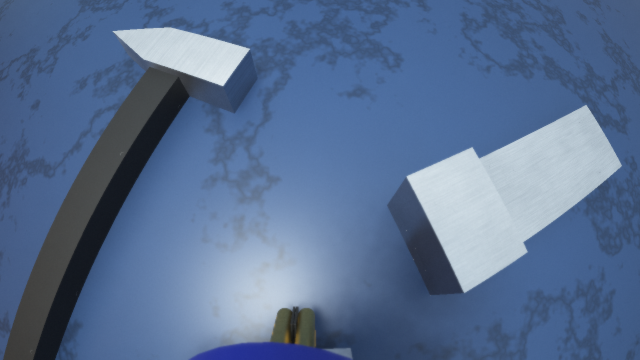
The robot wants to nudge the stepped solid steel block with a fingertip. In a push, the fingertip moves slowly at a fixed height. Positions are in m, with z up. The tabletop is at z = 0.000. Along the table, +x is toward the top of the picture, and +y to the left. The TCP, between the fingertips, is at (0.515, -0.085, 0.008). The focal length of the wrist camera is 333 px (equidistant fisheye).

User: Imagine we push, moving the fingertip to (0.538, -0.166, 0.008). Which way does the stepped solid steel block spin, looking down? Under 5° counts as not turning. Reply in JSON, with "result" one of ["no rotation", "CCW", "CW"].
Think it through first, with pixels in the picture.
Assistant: The push goes from (296, 323) to (478, 262).
In the picture, it goes mostly right.
The center of mass is at (508, 196). Projected to the push's height, it's at (504, 198).
The push's line passes below the center of mass.
Pushing right, below the center of mass, turns it counterclockwise.
Answer: {"result": "CCW"}
